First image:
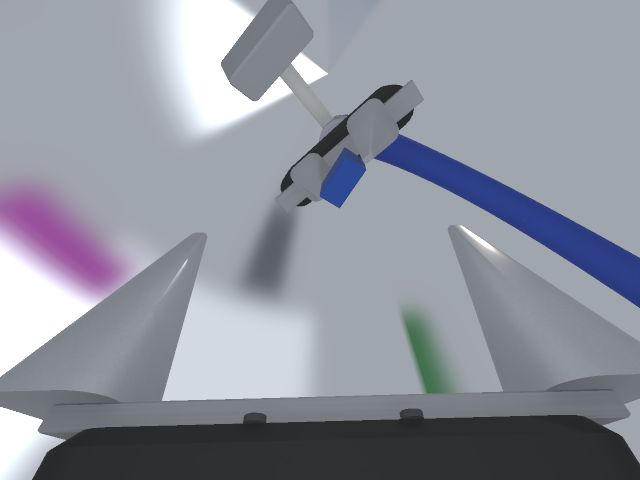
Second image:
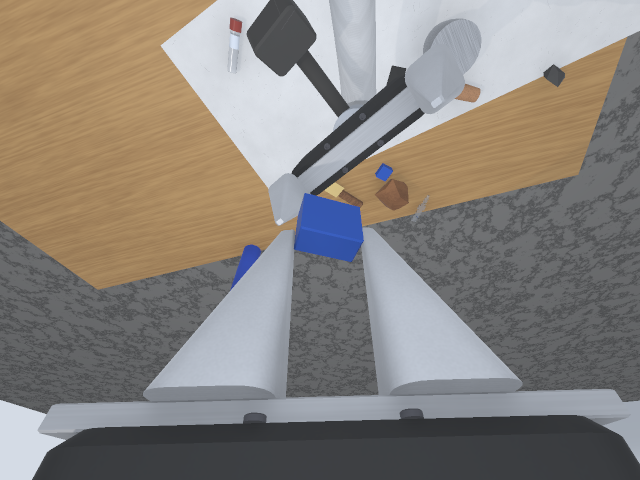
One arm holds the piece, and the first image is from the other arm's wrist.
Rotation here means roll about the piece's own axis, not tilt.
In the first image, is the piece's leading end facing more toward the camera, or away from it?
Toward
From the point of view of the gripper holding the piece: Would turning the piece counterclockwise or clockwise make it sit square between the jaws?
Counterclockwise
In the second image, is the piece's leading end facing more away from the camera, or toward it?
Away
